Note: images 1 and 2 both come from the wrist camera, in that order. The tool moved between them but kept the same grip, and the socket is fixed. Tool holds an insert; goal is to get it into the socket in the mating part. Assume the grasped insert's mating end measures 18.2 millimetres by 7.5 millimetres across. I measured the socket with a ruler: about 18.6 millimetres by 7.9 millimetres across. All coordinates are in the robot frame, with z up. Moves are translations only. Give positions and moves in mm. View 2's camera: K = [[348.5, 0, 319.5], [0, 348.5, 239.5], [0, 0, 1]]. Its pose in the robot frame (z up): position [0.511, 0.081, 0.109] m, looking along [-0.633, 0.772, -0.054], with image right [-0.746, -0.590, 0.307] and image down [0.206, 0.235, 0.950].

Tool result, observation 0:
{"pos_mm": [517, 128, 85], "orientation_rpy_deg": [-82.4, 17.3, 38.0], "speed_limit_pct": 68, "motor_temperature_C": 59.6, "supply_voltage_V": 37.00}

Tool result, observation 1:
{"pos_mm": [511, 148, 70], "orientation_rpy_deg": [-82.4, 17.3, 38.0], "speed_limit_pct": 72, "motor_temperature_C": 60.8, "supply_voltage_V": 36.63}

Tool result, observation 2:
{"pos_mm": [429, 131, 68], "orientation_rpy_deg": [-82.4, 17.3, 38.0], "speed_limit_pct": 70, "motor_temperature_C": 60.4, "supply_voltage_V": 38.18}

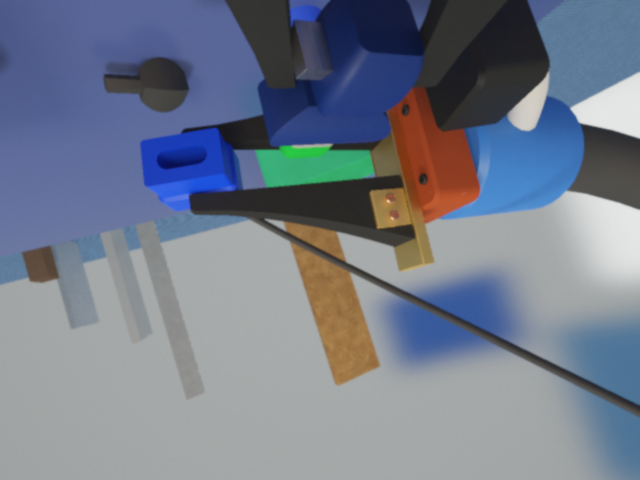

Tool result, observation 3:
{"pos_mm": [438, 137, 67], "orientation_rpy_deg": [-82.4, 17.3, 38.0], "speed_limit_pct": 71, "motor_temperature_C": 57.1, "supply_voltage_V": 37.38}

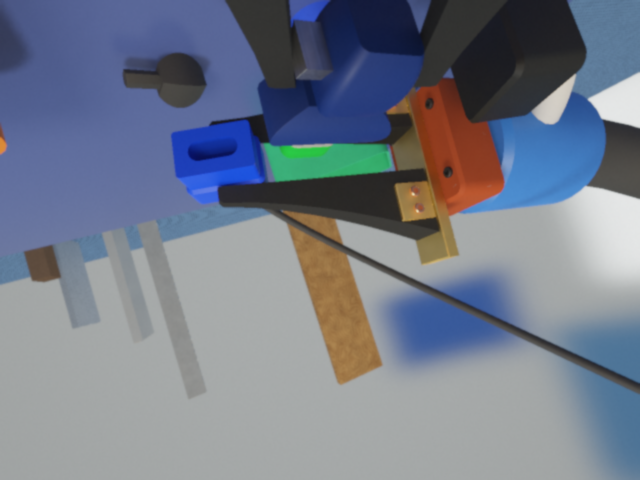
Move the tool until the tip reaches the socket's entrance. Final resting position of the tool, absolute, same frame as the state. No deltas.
[460, 161, 55]

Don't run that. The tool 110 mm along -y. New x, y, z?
[438, 27, 67]

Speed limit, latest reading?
71%

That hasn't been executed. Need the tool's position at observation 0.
[517, 128, 85]
